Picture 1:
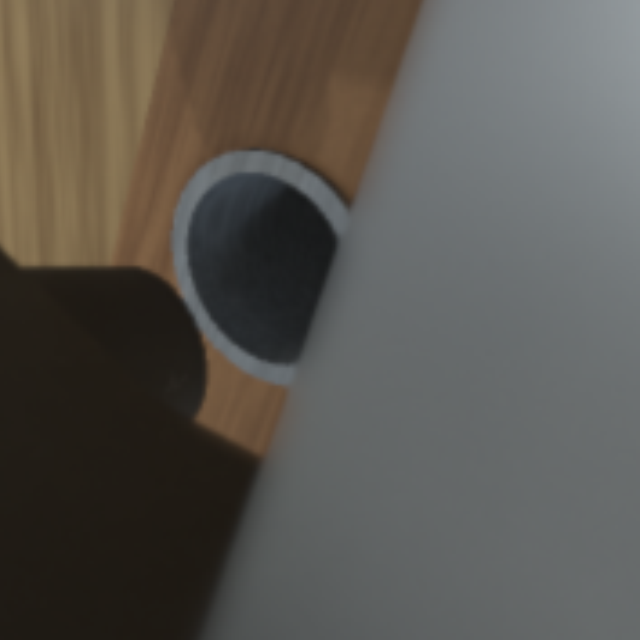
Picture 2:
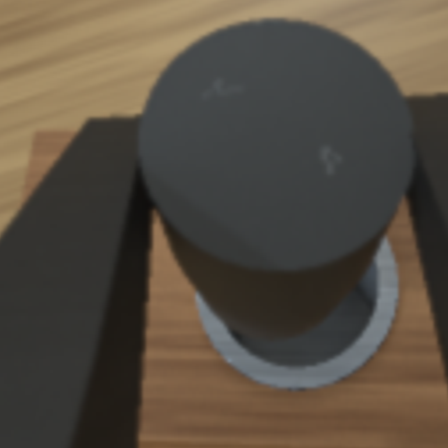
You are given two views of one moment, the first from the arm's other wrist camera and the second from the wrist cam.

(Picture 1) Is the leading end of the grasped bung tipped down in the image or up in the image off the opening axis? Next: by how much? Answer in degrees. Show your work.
Leading end at (139, 351)
10 mm back along its center line: (63, 369)
If it were straight, that would be at (62, 377)
The difference has a component of 7.6 px up in the image
At about 10.19 px/mm, that's 7.6 / 10.19 = 0.7 mm
Its tail end leans asin(0.7 / 10) = 4° that way, so its leading end points down in the image
So: down, 4 degrees

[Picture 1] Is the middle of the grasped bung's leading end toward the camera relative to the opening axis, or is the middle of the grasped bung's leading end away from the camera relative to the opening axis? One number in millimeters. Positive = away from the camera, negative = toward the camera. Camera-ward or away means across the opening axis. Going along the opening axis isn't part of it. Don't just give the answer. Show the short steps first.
Picture 1: leading end at (139, 351), opening at (260, 269)
Picture 2: leading end at (270, 259), opening at (295, 279)
Let g be the gap along the axis, d the offset away from picture 1's camera, and s the offset downward in picture 1
s ≈ 4.3 mm
In picture 1 it looks 14.1 mm out along the axis: 0.7 g + 0.71 d - 0.02 s = 14.1
In picture 2 it looks -2.3 mm across the axis (right is positive): -0.6 d - 0.8 s = -2.3
Solving: g = 22.2 mm, d = -1.9 mm
So: -1.9

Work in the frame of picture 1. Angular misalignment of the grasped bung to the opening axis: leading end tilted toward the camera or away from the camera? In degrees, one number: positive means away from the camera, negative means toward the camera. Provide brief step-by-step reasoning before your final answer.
If it were straight, the grasped bung would be seen about 53° from end-on
It's seen about 49° from end-on
Its tail end leans 53 - 49 = 4° toward the camera, so its leading end points away from the camera
So: 4

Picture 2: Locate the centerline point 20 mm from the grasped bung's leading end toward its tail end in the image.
(273, 192)

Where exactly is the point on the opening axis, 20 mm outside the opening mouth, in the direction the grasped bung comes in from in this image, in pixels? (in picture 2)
(283, 228)

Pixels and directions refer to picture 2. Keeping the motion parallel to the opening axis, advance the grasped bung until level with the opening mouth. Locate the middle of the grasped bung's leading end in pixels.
(285, 311)

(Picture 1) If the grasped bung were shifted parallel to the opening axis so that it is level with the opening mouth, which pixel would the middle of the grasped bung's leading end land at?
(287, 299)
